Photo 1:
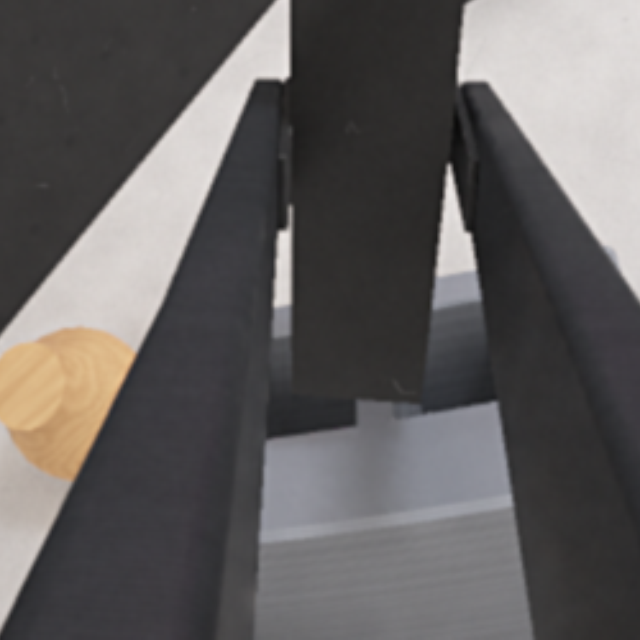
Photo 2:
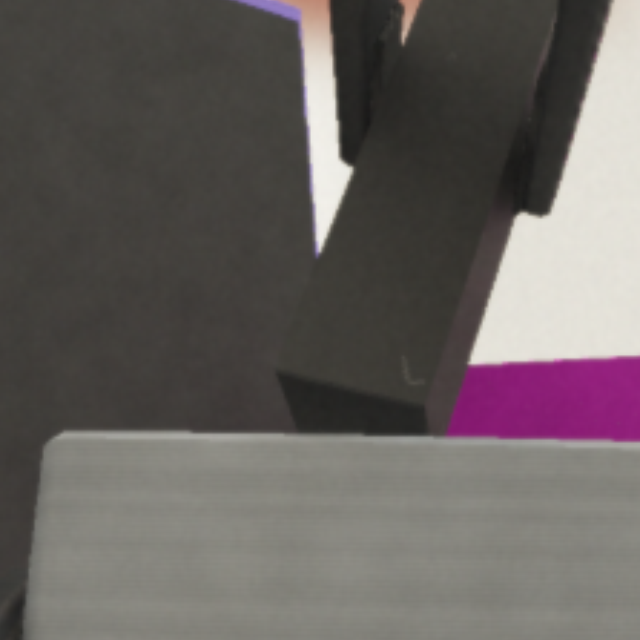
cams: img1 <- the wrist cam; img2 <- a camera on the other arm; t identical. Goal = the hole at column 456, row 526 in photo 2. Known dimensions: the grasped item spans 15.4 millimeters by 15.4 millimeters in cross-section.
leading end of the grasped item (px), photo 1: (360, 352)
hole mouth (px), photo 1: (454, 353)
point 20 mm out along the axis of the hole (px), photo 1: (422, 251)
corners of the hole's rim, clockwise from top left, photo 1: (387, 315), (513, 291), (528, 393), (391, 418)
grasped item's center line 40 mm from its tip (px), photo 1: (374, 98)
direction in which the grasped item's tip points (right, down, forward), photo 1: [-0.01, 0.82, 0.57]
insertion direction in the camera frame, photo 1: [0.27, 0.80, 0.54]
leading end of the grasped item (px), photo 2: (356, 422)
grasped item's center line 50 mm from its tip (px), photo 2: (487, 55)
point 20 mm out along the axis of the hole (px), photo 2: (457, 350)
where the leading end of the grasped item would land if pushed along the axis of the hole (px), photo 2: (353, 508)
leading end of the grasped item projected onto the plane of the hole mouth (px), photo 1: (378, 395)
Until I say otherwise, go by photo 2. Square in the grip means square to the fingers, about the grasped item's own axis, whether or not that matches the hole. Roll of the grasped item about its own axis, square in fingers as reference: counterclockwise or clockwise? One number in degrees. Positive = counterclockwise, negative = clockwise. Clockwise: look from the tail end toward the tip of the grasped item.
-5.3
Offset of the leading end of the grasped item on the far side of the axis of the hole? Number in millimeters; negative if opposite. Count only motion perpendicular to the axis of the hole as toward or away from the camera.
-5
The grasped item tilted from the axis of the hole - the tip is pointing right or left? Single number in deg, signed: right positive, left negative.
-16.4
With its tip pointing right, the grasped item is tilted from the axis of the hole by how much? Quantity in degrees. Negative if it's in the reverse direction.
-16.4
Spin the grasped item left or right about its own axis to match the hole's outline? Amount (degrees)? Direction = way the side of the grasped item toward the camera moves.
right, 5.3 degrees
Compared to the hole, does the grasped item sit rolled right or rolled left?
left
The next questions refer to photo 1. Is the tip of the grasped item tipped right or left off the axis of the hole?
left
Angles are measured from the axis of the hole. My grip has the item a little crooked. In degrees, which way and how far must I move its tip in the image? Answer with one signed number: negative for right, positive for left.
-15.9°
